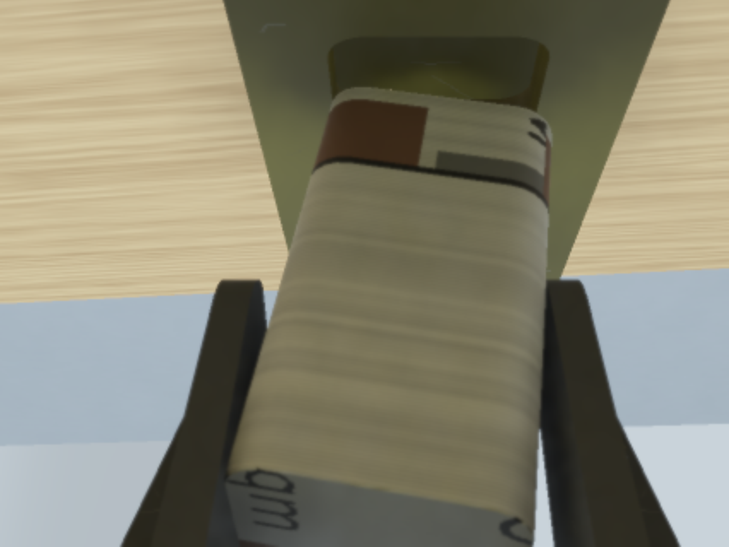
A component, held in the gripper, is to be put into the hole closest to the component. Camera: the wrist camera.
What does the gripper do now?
Swing the component's tail end 8° to the right and 15° further from the camera, pivoting on its tip. Move the component 2.1 mm nearer to the camera. Then push it straight in.
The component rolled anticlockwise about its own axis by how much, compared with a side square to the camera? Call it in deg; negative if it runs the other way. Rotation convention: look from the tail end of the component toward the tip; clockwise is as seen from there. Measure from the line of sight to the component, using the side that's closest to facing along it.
+3
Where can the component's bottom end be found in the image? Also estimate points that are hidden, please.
x=436, y=169
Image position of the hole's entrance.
x=436, y=91
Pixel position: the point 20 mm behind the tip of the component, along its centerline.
x=416, y=296
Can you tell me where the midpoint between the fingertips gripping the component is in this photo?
x=400, y=302
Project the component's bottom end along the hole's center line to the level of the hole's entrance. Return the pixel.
x=435, y=98
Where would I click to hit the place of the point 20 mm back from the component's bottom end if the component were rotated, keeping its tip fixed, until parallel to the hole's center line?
x=440, y=316
